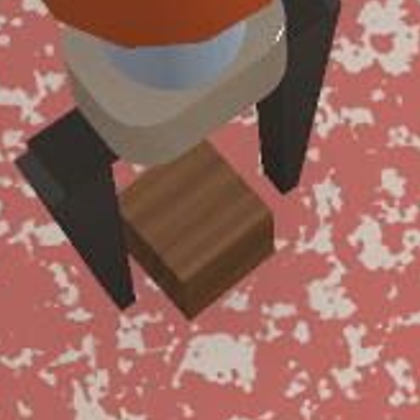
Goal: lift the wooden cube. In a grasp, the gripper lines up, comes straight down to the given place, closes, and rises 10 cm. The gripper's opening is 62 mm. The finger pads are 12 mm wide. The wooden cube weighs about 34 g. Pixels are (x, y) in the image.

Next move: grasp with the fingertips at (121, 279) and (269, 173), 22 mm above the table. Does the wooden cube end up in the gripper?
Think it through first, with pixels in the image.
Way in: clear.
The fingers overlap it by 16 mm from their tips.
Width at the pads: 38 mm
Once gripped, the pads press on it head-on.
Weight: about 34 g
Center of mass: (193, 227), 1 mm horizontally from the middle of where it's gripped
The pads can hold that.
Answer: Yes.
